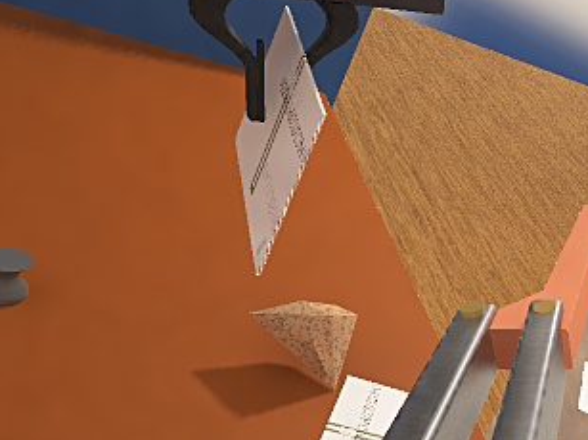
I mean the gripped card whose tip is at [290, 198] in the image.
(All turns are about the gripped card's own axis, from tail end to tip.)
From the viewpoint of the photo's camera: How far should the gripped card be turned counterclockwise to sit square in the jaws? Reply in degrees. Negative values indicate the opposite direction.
17
